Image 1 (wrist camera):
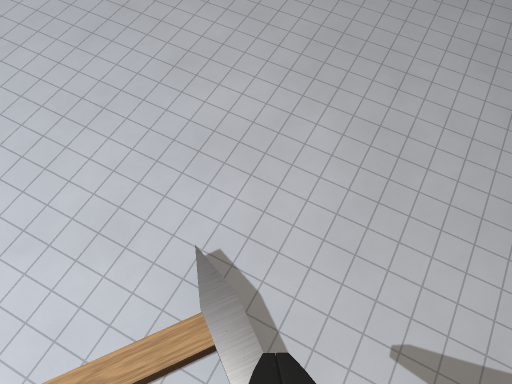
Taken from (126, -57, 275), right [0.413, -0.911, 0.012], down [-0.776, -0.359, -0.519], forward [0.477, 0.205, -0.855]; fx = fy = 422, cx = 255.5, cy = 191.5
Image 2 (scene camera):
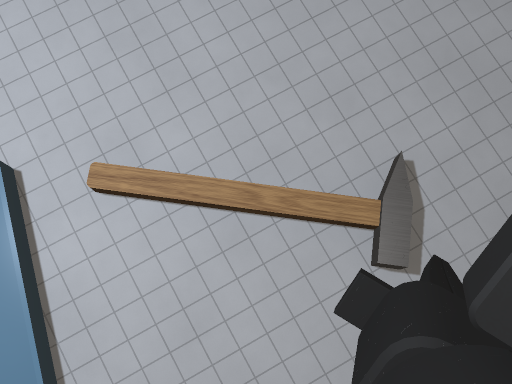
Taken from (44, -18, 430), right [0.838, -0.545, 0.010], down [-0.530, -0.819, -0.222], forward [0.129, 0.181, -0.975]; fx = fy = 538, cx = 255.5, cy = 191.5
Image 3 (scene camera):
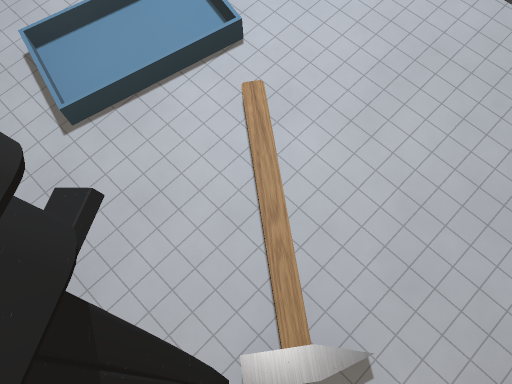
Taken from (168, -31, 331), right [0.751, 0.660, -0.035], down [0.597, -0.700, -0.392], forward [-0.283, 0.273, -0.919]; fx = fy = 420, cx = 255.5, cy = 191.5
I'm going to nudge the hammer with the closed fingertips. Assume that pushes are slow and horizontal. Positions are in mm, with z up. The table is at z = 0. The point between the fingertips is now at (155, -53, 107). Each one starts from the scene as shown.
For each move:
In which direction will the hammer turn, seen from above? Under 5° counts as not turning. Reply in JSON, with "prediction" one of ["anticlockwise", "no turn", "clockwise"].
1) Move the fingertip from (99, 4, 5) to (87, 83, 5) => {"prediction": "clockwise"}
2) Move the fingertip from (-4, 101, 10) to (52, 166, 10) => {"prediction": "clockwise"}
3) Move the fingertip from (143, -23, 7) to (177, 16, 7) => {"prediction": "clockwise"}
